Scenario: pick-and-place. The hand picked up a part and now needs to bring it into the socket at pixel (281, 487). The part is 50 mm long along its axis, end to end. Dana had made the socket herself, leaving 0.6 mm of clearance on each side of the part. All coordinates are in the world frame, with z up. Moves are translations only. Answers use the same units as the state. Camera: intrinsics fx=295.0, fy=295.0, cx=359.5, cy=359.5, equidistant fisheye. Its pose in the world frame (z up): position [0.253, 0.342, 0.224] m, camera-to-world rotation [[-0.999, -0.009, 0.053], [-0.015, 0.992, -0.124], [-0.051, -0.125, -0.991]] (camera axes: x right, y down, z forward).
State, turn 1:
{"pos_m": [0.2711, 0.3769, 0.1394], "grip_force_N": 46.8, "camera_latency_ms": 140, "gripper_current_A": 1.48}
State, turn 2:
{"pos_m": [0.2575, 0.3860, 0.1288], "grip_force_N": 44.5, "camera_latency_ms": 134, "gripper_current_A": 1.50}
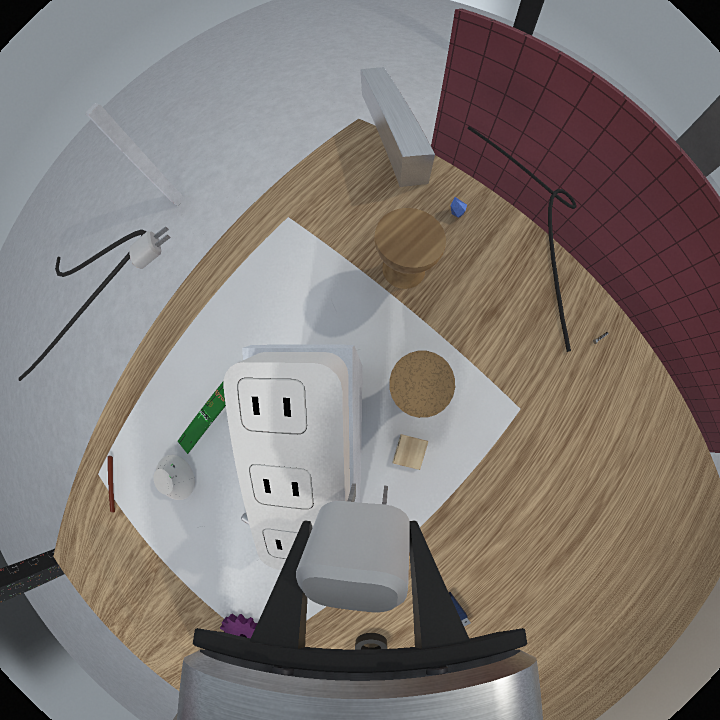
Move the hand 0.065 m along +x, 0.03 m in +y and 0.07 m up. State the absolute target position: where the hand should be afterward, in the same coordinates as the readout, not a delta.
[0.3225, 0.4160, 0.1988]

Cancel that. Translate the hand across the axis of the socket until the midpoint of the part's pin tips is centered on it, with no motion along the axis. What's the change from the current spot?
[0.0375, 0.0024, -0.0008]

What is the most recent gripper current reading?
1.50 A
